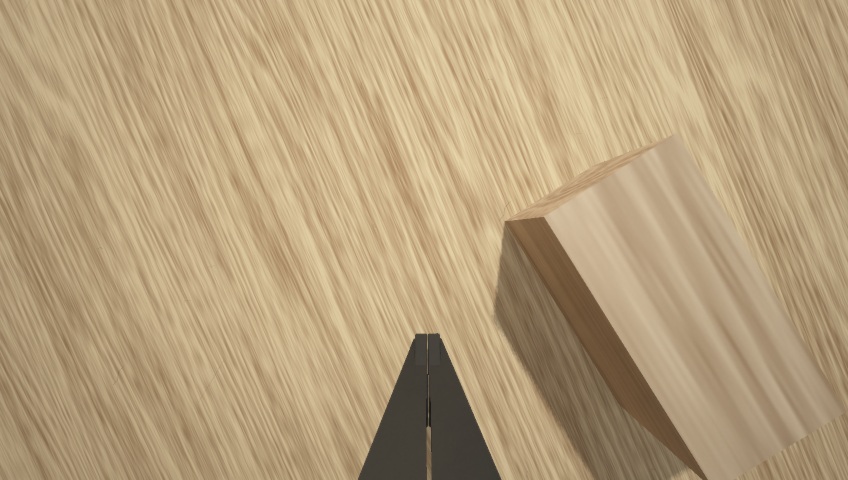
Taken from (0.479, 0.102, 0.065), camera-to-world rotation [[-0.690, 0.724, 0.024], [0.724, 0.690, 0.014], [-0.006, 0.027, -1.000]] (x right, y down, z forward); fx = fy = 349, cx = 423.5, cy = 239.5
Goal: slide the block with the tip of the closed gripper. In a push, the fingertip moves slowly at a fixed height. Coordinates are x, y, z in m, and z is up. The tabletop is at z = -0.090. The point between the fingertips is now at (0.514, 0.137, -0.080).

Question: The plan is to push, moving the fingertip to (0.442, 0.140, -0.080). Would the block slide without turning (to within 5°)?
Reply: No.
